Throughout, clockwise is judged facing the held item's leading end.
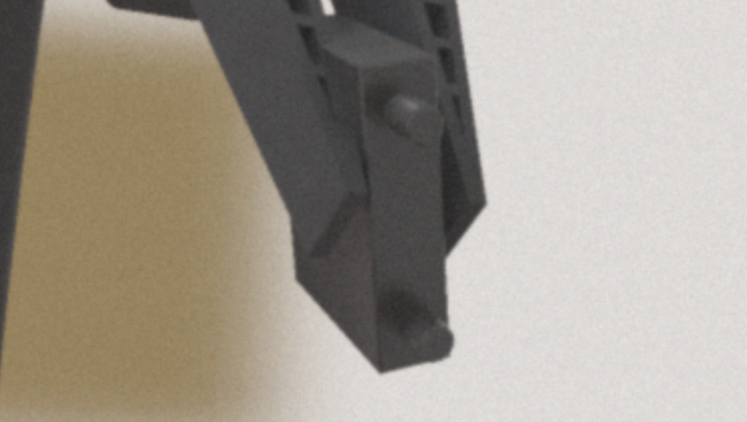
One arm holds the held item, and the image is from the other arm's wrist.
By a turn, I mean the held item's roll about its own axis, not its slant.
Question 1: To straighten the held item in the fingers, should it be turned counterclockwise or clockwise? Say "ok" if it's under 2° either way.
Clockwise
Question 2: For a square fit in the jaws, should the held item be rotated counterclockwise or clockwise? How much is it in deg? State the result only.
16° clockwise
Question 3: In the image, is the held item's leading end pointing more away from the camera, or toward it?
Toward
